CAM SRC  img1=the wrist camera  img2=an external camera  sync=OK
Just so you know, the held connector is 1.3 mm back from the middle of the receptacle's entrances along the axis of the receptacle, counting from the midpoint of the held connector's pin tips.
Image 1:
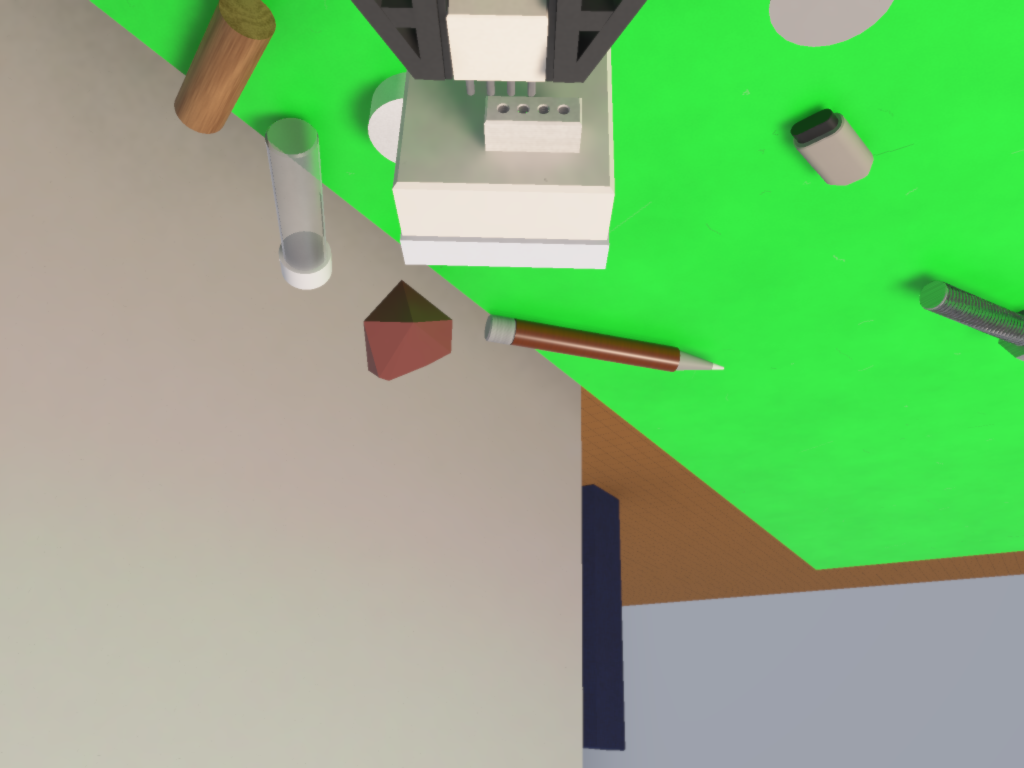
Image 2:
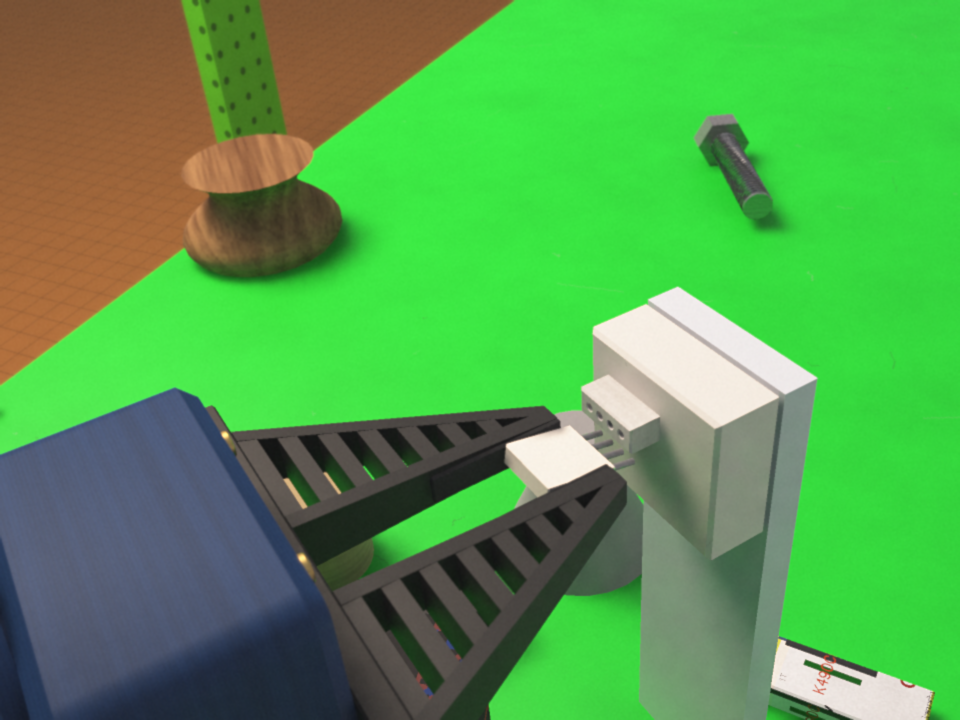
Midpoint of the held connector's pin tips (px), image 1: (501, 92)
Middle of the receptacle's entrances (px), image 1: (533, 108)
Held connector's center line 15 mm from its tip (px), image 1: (498, 34)
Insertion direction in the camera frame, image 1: [0.01, 0.43, 0.90]
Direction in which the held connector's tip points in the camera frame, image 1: [0.01, 0.26, 0.97]
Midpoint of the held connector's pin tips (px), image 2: (616, 446)
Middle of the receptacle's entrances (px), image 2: (604, 420)
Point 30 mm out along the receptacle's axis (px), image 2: (477, 480)
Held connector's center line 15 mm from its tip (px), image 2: (554, 466)
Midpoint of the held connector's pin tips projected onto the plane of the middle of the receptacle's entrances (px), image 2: (621, 444)
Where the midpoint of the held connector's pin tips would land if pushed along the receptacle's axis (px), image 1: (501, 98)
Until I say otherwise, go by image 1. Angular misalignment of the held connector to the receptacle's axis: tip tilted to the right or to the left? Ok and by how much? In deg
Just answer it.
0°
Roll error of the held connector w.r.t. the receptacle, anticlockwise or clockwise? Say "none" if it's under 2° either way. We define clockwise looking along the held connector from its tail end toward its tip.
none
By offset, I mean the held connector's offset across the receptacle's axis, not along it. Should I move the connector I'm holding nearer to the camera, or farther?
I should move it nearer.
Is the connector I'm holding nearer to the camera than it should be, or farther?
It's farther than it should be.
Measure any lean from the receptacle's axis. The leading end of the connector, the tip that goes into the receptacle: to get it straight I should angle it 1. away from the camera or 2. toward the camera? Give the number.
2
